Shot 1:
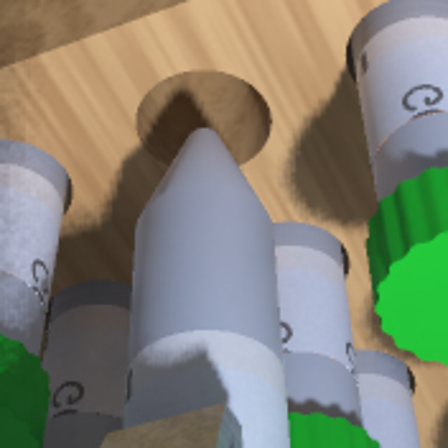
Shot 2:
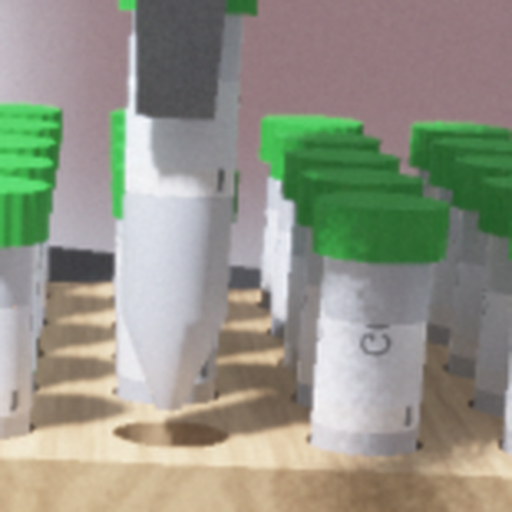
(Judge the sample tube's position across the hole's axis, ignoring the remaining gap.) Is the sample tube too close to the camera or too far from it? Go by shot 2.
Too close
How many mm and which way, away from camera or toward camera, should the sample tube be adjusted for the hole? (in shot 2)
1 mm away from the camera.
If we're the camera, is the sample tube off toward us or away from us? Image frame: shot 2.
toward us
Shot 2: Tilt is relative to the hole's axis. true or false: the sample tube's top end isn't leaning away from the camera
false
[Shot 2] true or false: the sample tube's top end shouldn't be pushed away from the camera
true
